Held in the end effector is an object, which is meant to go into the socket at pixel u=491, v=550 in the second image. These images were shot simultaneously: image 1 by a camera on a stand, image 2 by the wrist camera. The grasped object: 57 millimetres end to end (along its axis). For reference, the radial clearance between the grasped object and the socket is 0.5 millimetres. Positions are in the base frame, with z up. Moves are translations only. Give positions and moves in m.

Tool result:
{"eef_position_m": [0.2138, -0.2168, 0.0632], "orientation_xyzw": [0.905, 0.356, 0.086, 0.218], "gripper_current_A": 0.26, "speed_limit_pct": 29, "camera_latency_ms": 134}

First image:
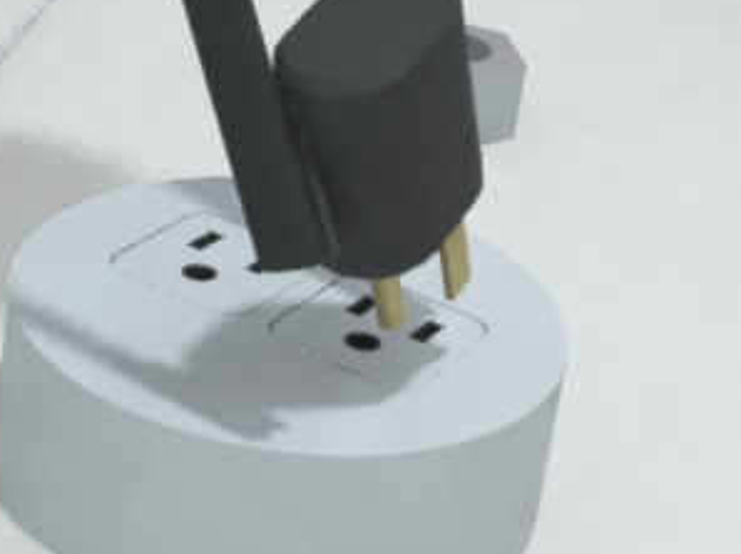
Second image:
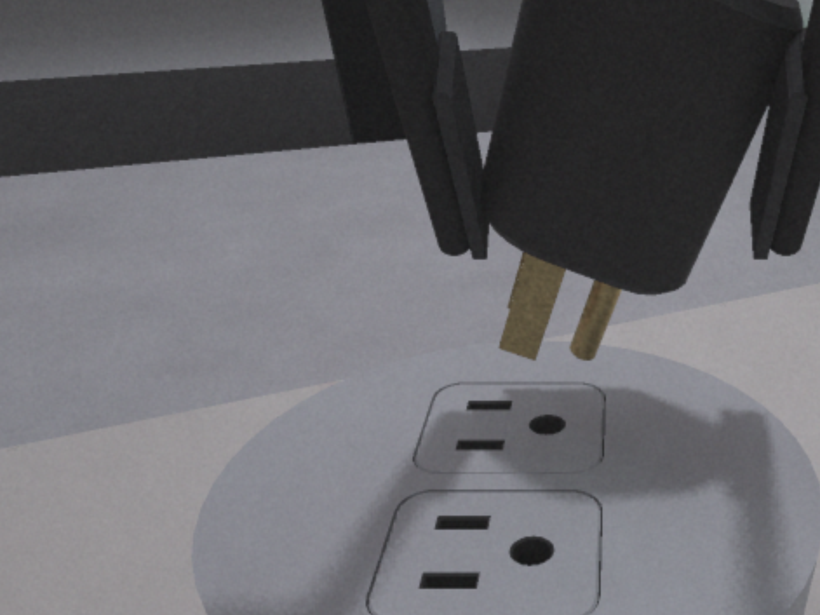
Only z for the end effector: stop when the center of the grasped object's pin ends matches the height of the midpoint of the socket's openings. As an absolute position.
[0.2138, -0.2168, 0.0518]
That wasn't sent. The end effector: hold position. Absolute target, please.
[0.2138, -0.2168, 0.0632]
